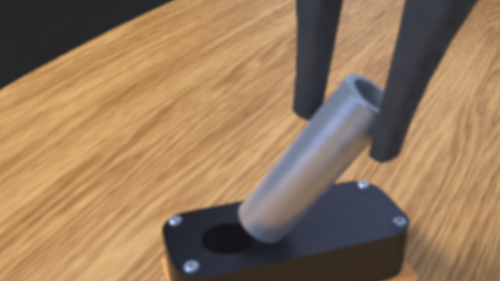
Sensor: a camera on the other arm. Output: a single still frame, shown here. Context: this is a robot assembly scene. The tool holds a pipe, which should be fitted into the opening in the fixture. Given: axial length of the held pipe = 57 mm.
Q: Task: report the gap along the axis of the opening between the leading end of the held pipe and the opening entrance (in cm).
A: 0.49 cm
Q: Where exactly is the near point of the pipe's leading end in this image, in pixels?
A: (260, 240)
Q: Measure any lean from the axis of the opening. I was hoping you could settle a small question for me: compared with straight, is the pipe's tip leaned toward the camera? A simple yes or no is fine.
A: No
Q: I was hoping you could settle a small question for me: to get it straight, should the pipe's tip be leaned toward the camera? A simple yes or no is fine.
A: Yes
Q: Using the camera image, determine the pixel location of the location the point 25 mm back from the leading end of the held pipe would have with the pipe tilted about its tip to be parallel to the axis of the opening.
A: (260, 150)
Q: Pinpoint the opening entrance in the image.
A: (228, 238)
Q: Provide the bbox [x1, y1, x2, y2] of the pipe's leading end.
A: [238, 200, 284, 242]
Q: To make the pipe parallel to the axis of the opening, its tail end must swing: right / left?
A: Left
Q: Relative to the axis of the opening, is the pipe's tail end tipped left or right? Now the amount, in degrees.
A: Right, 31 degrees
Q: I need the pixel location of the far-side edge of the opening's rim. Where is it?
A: (228, 222)
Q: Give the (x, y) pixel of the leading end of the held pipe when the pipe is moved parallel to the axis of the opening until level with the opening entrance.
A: (262, 233)
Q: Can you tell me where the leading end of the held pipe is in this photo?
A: (262, 221)
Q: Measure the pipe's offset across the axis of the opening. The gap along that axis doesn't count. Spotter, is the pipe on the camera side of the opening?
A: No
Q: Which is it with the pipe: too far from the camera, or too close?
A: Too far from the camera, 1.5 mm.
